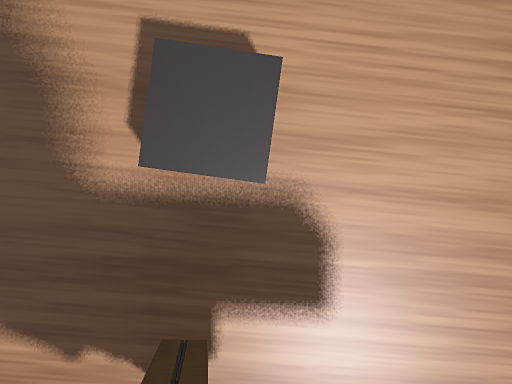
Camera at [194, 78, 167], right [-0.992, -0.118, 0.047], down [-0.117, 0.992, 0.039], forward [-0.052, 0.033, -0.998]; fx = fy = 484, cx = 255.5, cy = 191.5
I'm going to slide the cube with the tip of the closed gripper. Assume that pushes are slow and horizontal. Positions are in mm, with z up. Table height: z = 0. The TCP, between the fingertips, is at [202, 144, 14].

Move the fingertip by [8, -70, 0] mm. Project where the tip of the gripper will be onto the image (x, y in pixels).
[183, 154]

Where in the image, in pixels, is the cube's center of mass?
[213, 118]

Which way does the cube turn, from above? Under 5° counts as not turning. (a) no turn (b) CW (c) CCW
b
